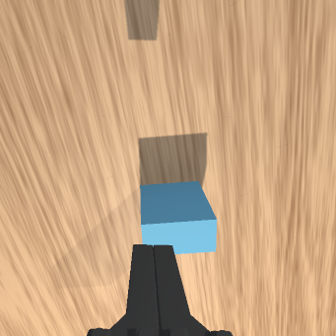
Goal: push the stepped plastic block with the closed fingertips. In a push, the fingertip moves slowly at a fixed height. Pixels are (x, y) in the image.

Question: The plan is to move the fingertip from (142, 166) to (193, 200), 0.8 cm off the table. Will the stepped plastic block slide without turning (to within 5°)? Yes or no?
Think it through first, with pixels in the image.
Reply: In the image, it goes mostly right.
The center of mass is at (173, 217). Projected to the push's height, it's at (170, 205).
The push's line passes above the center of mass.
Pushing right, above the center of mass, turns it clockwise.
Answer: No
